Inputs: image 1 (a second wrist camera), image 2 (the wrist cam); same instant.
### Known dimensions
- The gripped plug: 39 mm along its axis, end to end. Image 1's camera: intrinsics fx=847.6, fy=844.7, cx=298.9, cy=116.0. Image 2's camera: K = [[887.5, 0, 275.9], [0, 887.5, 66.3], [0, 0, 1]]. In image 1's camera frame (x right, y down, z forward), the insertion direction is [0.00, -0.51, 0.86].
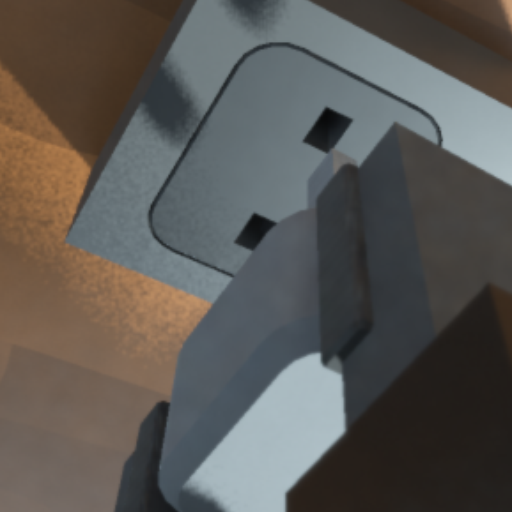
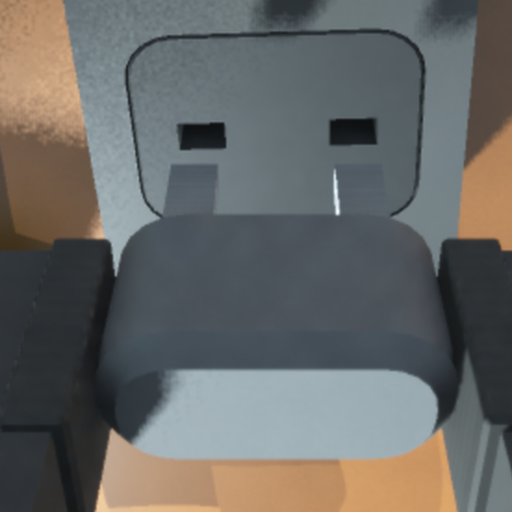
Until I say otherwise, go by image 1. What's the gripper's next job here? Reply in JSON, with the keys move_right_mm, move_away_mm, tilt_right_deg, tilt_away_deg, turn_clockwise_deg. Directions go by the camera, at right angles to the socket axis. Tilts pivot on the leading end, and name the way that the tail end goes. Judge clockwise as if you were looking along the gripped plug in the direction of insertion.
{"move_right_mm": 0.0, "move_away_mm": -0.2, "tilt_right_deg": 0, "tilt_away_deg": 0, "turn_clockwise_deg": -2}
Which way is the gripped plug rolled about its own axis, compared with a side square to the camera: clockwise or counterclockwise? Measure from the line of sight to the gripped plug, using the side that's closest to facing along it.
Clockwise
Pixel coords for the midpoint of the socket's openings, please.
(290, 184)
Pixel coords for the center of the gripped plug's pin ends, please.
(290, 222)
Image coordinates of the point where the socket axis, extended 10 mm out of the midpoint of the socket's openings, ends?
(290, 224)
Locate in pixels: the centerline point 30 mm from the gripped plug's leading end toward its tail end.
(287, 386)
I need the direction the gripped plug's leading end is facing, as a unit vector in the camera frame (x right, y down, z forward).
[0.00, -0.51, 0.86]
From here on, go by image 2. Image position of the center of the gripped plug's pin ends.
(276, 173)
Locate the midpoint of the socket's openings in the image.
(277, 134)
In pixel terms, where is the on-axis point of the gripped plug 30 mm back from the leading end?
(276, 345)
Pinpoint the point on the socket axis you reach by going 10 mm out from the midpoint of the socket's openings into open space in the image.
(277, 176)
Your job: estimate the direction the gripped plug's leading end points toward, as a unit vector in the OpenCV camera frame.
[0.00, -0.51, 0.86]
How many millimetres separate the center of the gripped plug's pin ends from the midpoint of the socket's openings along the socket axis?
9 mm
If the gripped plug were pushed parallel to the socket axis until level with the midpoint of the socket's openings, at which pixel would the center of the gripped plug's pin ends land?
(276, 134)
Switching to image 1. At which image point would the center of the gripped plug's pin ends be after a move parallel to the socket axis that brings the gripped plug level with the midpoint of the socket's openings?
(290, 185)
